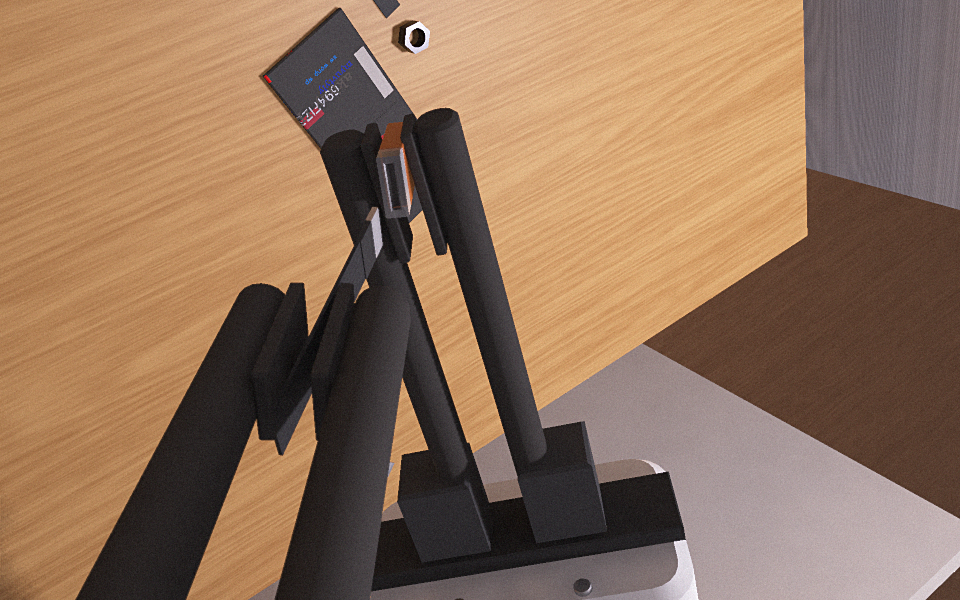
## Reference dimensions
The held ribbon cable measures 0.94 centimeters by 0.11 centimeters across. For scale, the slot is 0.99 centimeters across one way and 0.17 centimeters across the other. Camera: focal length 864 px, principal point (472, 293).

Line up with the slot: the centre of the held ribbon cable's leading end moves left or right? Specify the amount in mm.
Right, 1.0 mm

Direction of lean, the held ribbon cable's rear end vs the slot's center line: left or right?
Left

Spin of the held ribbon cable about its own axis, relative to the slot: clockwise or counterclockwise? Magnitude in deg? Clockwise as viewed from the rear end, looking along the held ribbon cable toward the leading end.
Clockwise, 7 degrees

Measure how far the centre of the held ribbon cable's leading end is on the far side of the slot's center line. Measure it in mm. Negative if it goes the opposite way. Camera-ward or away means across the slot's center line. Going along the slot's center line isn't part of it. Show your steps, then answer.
Leading end at (377, 226), slot at (392, 187)
Gap along the axis ≈ 11.0 mm
Pushed straight in, it lands at (383, 204)
Its miss has a component of 19.1 px away from the camera
Scale that way ≈ 4.6 px/mm
Offset = 19.1 / 4.6 = 4.2 mm
So: 4.2

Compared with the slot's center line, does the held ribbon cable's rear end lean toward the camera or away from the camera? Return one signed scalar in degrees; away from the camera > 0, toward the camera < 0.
20

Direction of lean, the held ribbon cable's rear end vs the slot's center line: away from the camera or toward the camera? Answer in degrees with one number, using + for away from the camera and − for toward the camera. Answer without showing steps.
20

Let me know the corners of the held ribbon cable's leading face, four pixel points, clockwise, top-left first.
(372, 206), (377, 207), (382, 245), (377, 244)

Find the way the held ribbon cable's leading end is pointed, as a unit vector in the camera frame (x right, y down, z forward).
[0.23, -0.69, 0.69]

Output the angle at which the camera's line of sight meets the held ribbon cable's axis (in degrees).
45 degrees

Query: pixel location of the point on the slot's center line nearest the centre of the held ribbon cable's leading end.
(387, 208)
